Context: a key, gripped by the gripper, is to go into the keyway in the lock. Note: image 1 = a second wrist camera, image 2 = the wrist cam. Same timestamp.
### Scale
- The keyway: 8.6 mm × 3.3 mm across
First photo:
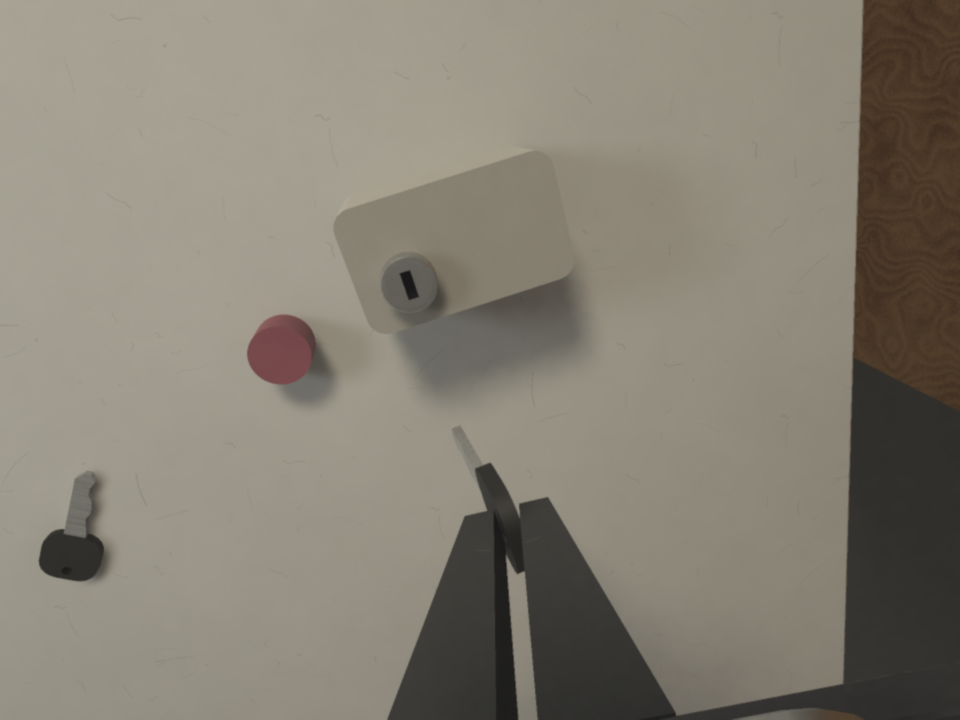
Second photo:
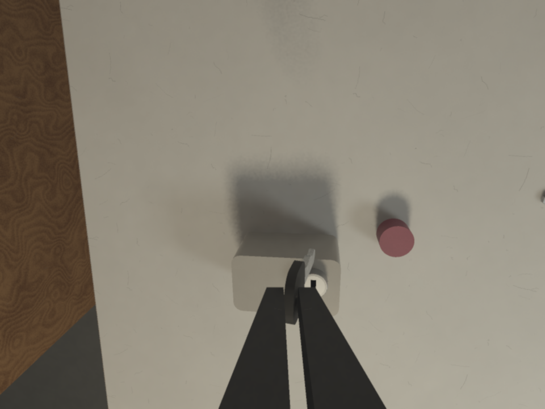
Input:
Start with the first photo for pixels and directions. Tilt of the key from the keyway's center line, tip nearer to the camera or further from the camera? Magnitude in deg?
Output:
2° nearer
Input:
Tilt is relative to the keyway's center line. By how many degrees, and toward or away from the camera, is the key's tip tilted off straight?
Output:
2 degrees, toward the camera.
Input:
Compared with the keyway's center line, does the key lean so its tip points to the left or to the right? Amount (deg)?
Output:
8° left
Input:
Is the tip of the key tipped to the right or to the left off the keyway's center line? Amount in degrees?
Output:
8° left
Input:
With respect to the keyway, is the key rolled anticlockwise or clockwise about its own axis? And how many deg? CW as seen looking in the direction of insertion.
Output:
1° clockwise
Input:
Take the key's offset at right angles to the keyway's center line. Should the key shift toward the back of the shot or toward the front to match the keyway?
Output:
Toward the front
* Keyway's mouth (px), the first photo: [409, 285]
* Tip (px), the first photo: [456, 433]
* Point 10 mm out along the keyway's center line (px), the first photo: [410, 294]
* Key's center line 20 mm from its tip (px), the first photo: [477, 471]
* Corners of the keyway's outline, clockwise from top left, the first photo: [399, 273], [410, 269], [419, 297], [408, 300]
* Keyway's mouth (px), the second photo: [313, 286]
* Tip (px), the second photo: [312, 252]
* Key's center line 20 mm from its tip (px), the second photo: [304, 269]
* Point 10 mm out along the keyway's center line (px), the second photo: [312, 295]
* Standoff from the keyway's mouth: 29 mm
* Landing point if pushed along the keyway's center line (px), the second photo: [313, 229]
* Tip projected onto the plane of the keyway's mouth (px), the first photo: [447, 391]
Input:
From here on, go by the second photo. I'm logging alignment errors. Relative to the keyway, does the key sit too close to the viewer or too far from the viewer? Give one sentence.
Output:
It sits too close to the viewer.
